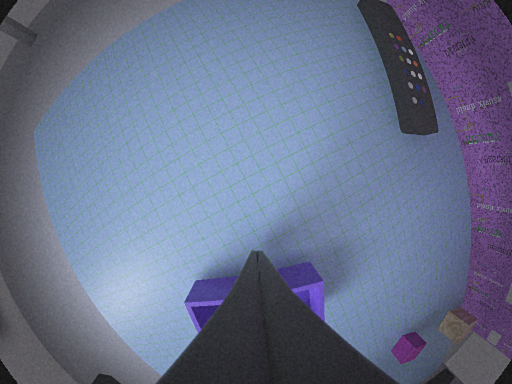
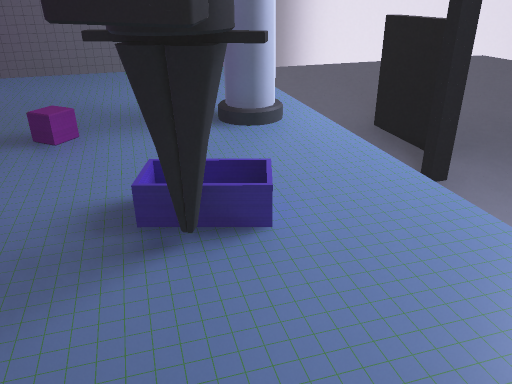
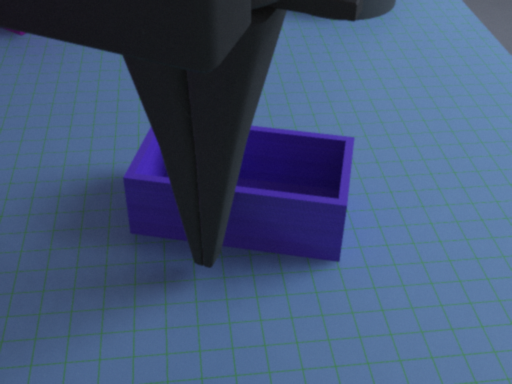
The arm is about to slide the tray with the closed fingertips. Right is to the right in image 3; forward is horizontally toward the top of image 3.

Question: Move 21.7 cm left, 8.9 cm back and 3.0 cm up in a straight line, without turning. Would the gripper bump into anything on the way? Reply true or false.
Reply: false
